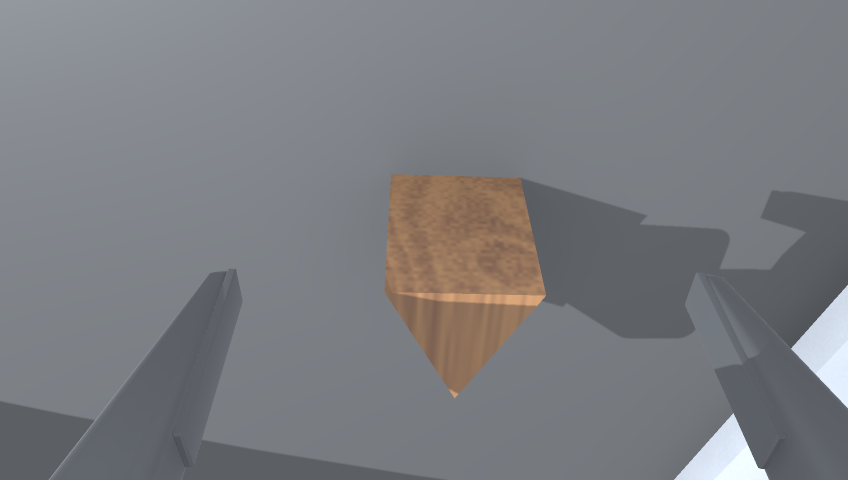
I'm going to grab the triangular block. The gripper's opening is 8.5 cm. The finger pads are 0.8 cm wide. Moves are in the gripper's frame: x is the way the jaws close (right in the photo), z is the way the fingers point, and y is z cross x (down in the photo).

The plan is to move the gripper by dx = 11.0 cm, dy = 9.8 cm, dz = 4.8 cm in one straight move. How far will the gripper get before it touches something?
About 5.6 cm

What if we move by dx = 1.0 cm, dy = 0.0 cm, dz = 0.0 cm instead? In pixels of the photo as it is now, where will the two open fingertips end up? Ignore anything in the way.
(292, 286) and (741, 289)

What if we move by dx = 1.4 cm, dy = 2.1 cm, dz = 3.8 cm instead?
(340, 245) and (673, 248)
